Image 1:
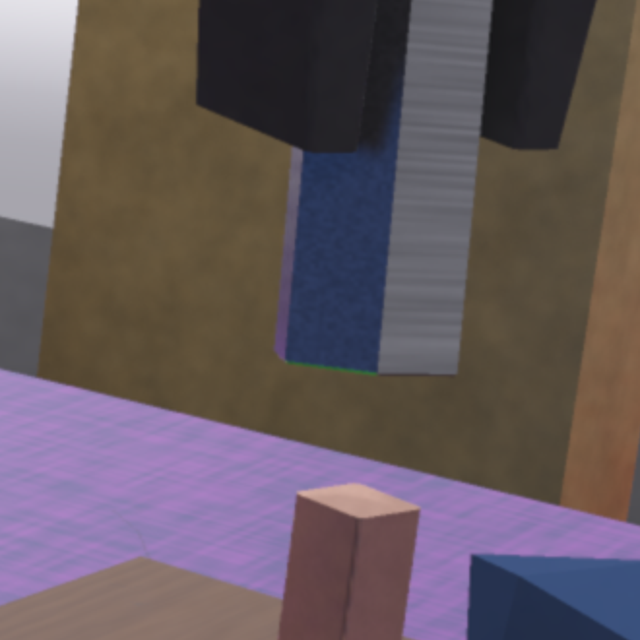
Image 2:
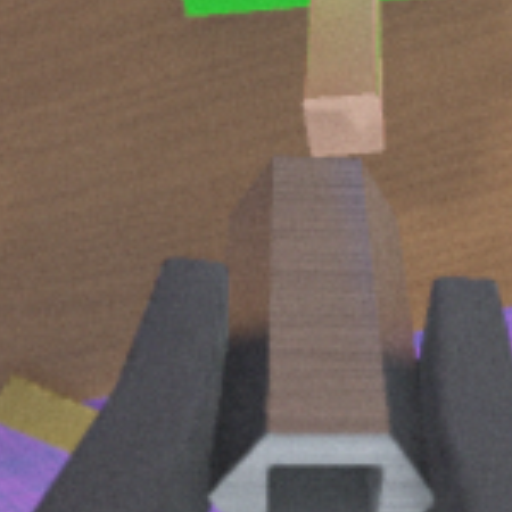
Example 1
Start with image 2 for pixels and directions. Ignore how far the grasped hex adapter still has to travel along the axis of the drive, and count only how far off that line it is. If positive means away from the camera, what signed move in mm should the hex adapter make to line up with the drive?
-1.9 mm
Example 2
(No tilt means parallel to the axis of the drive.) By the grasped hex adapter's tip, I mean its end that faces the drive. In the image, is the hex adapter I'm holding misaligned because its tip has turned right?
No
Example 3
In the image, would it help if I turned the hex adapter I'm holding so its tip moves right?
Yes
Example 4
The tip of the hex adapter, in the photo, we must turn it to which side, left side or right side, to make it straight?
right
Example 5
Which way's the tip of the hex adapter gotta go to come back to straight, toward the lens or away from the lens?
Toward
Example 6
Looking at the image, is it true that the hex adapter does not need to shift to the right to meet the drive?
No
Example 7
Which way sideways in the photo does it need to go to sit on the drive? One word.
right
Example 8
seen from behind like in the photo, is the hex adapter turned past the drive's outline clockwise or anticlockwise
clockwise
